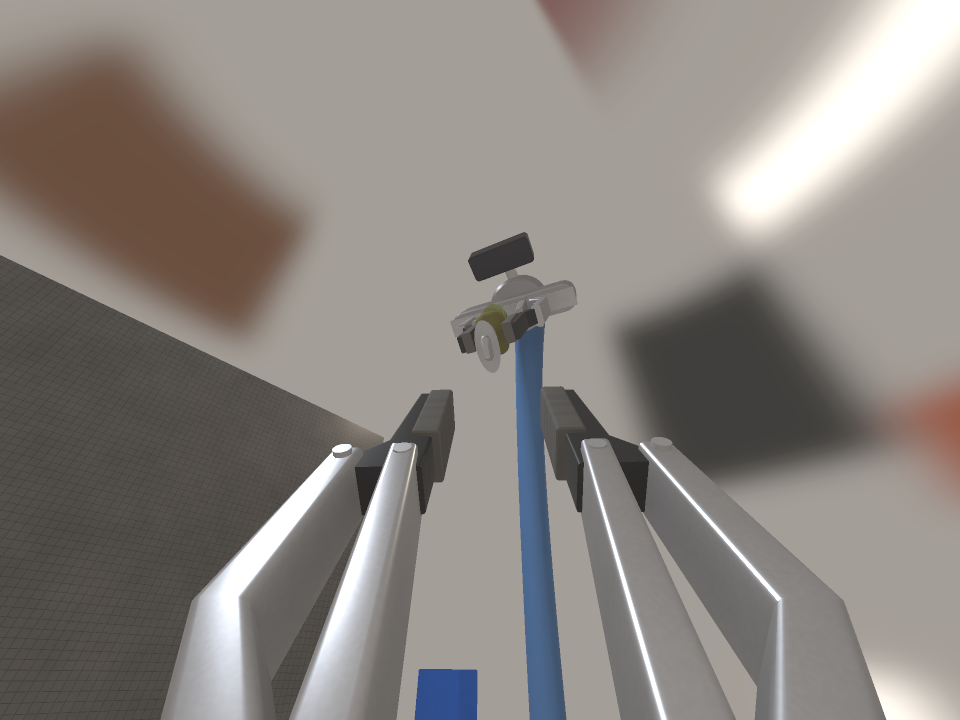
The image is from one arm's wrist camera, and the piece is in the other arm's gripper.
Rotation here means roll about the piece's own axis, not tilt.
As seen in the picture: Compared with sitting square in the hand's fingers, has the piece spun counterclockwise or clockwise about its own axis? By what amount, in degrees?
clockwise, 8°

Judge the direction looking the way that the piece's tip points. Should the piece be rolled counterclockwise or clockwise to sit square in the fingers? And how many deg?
clockwise, 8°

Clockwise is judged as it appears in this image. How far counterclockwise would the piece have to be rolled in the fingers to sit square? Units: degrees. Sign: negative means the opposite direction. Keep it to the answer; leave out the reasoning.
8

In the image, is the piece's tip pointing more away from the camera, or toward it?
toward
